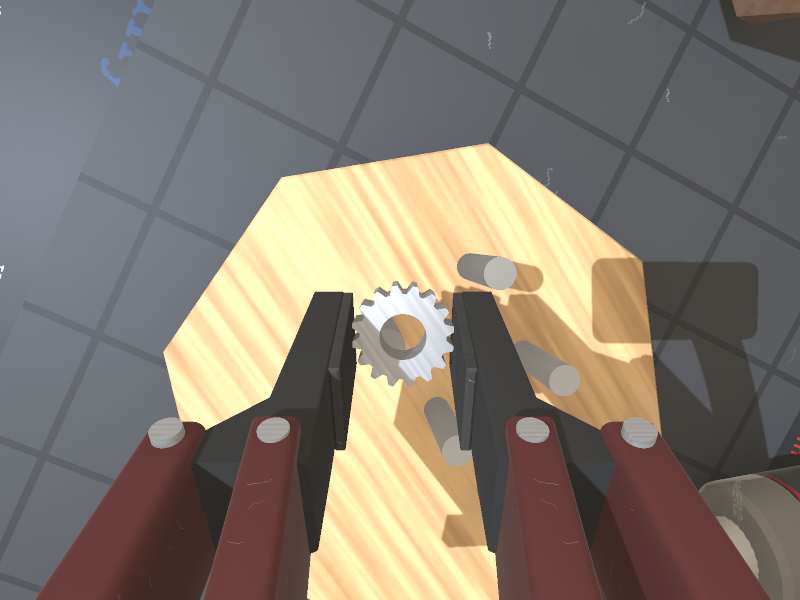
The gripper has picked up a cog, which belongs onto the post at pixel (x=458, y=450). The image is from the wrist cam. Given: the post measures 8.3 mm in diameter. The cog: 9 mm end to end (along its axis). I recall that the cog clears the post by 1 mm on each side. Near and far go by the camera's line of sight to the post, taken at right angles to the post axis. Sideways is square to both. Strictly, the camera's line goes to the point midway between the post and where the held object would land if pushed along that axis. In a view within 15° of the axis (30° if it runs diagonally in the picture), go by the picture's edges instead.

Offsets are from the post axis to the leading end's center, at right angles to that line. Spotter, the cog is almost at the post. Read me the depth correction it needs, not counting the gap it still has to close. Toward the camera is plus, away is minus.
-36.3 mm
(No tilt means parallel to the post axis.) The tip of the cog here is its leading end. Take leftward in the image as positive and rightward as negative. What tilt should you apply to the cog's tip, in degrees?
6°
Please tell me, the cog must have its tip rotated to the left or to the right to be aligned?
To the left.
